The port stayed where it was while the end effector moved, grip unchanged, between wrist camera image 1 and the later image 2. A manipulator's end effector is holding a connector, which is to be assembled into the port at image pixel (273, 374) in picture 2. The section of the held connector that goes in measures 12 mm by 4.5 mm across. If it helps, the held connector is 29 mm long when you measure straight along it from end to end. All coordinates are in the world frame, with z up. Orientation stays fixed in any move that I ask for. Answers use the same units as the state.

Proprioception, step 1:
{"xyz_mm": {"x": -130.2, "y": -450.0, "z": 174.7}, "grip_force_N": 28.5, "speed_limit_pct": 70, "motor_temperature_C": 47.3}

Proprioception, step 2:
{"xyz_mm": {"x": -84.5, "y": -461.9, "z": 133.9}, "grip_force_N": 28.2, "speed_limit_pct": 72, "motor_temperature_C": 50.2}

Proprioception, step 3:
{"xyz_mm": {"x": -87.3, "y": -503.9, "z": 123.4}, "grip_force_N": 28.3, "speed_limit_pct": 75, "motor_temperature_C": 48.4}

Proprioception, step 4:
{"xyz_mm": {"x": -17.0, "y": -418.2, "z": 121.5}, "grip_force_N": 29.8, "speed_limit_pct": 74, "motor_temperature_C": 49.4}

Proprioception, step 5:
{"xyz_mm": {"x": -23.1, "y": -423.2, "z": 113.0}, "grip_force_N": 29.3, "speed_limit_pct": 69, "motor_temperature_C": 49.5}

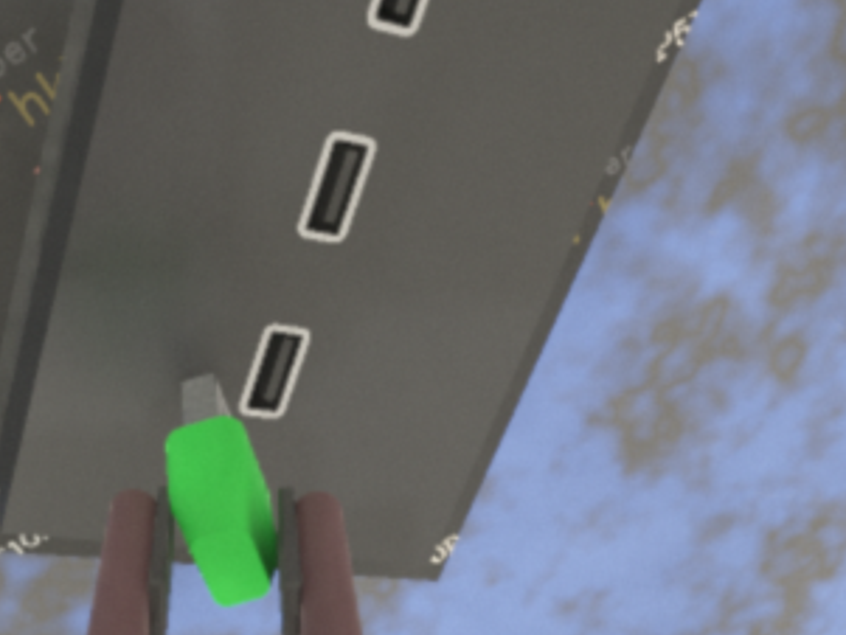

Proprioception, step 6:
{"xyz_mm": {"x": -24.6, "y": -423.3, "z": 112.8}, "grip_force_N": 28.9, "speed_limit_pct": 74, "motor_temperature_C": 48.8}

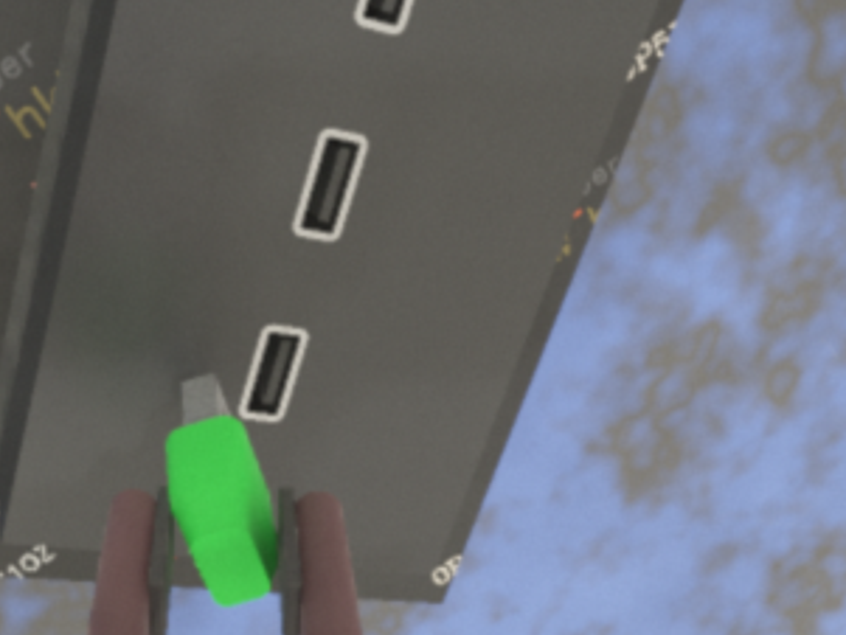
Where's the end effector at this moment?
{"x": -24.6, "y": -423.3, "z": 112.8}
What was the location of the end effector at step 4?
{"x": -17.0, "y": -418.2, "z": 121.5}
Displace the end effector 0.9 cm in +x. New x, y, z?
{"x": -15.6, "y": -423.3, "z": 112.8}
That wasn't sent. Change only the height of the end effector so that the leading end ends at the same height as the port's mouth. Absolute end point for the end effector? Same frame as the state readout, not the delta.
{"x": -24.6, "y": -423.3, "z": 106.8}
